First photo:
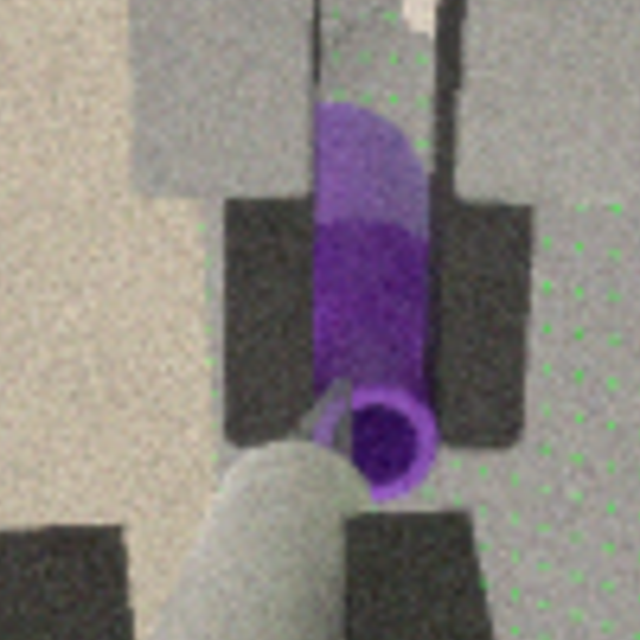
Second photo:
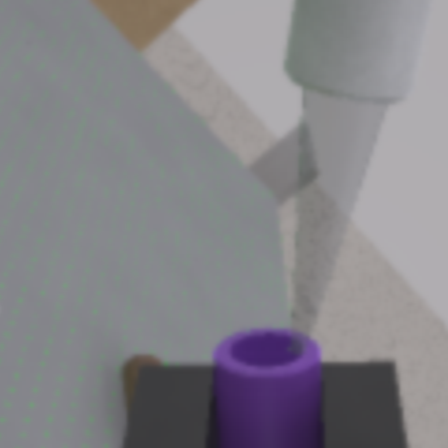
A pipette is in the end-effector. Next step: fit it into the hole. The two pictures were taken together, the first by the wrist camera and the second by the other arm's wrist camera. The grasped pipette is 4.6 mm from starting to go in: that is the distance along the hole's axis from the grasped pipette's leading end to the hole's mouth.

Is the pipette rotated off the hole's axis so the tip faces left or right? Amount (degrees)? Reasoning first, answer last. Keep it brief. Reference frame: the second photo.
Tip at x=297, y=351
30 mm back along its center line: x=338, y=132
If it were straight, that would be at x=295, y=129
The difference has a component of 43.6 px right
At about 8.27 px/mm, that's 43.6 / 8.27 = 5.3 mm
Its back end leans asin(5.3 / 30) = 10° that way, so its tip points left
Answer: 10° left

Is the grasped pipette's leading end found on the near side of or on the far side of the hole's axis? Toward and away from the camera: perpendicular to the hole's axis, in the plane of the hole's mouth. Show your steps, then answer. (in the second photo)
The second photo: tip at x=297, y=351, hole at x=267, y=349
The first photo: tip at x=343, y=384, hole at x=375, y=445
Let g be the gap along the axis, d the offset away from the second photo's camera, and s the offset to the right in the second photo
s ≈ 4.3 mm
In the second photo it looks -0.3 mm out along the axis: 0.89 g + 0.45 d - 0.01 s = -0.3
In the first photo it looks -7.8 mm out along the axis: 0.39 g + 0.91 d - 0.16 s = -7.8
Solving: g = 4.7 mm, d = -9.8 mm
Answer: near side
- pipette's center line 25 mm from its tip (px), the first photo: x=312, y=467
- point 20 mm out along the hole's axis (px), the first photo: x=386, y=514
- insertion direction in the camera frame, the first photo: [-0.04, -0.39, 0.92]
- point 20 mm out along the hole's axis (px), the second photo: x=263, y=218
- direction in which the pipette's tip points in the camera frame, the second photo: [-0.17, 0.89, 0.43]
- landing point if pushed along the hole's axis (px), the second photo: x=298, y=381
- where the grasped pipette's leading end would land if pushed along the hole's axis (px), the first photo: x=341, y=371

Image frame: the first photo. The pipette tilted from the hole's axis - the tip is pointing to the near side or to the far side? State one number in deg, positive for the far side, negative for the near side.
2

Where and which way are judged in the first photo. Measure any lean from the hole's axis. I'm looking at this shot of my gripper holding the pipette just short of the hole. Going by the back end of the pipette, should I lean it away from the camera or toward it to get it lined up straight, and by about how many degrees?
Away from the camera, 2°
